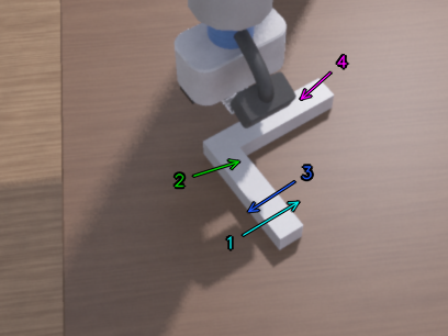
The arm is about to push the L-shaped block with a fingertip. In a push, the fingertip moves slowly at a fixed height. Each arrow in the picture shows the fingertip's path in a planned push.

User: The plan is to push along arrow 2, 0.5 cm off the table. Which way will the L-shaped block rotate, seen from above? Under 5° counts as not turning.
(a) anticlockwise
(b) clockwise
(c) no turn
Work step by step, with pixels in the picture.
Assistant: The push goes from [193, 176] to [238, 161].
In the picture, it goes mostly right.
The center of mass is at [265, 154].
The push's line passes through the center of mass.
Pushing right, through the center of mass, slides it with almost no turn.
Answer: c
